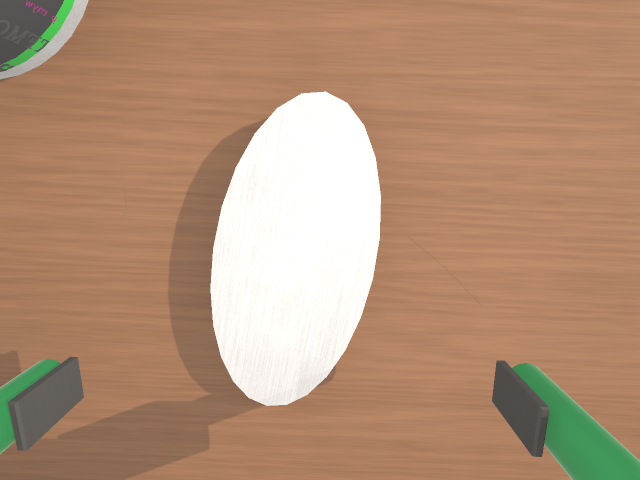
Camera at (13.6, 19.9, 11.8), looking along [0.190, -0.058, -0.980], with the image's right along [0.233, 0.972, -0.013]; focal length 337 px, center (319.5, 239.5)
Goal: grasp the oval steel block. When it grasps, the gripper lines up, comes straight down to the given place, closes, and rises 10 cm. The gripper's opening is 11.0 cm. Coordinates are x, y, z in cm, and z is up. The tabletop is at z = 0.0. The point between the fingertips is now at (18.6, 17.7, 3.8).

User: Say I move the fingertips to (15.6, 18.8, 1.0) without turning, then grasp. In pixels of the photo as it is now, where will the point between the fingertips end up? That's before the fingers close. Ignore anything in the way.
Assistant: (305, 240)

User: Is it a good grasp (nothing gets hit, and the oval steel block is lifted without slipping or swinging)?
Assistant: Yes.
